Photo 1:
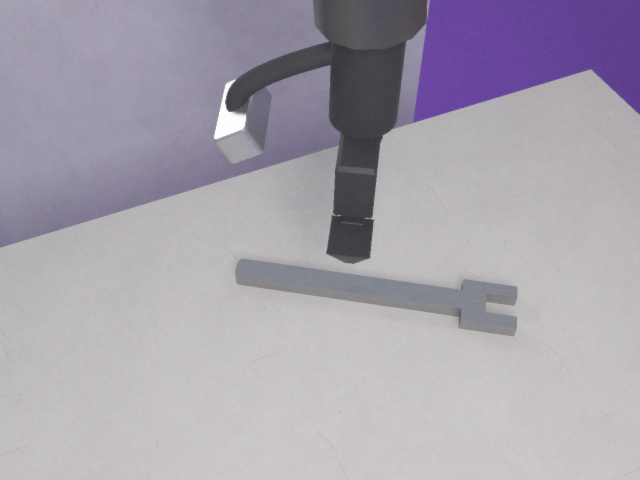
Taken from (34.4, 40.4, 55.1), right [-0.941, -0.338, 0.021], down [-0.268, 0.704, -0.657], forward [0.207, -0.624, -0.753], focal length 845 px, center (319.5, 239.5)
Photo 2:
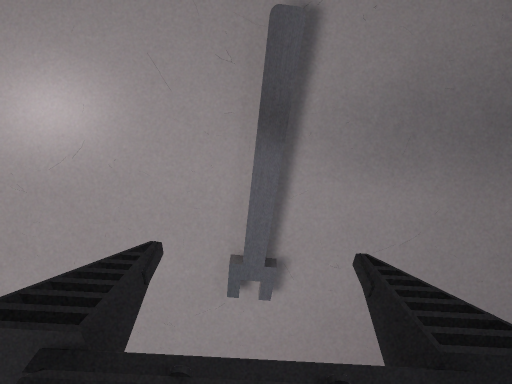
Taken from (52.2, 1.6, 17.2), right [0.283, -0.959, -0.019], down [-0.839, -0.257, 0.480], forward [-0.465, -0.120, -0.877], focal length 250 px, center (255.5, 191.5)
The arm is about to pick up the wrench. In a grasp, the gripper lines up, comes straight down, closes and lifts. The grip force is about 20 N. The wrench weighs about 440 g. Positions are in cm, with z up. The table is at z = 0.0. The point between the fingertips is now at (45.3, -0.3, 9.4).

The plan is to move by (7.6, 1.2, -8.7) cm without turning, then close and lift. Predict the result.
It swings in the fingers, since they grip too far from its center of mass.

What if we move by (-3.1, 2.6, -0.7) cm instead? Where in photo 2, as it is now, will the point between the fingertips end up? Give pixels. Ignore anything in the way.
(189, 277)

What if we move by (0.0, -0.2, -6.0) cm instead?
(262, 186)

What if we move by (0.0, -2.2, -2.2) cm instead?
(302, 232)

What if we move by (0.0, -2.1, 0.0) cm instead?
(306, 264)
